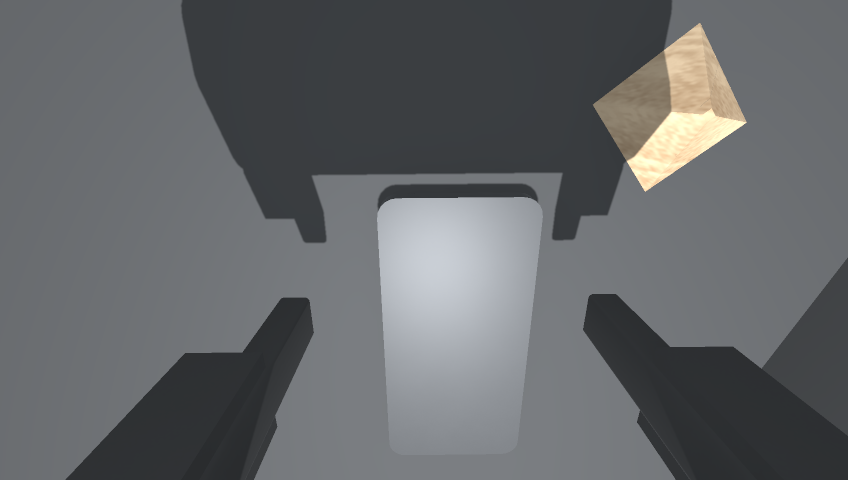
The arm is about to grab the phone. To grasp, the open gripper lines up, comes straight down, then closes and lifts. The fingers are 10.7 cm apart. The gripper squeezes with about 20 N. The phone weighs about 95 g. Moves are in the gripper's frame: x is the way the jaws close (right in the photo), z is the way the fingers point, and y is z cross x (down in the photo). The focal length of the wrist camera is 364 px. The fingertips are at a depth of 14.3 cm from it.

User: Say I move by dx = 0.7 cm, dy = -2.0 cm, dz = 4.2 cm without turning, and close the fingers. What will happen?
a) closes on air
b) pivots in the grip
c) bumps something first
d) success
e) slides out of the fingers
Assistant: d

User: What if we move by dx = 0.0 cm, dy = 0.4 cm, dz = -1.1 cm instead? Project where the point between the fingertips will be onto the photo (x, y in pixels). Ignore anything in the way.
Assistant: (450, 340)

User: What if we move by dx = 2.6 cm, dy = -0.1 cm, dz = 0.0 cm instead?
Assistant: (515, 310)

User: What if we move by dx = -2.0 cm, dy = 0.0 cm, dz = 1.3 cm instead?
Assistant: (399, 296)

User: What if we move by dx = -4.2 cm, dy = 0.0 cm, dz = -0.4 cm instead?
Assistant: (340, 319)
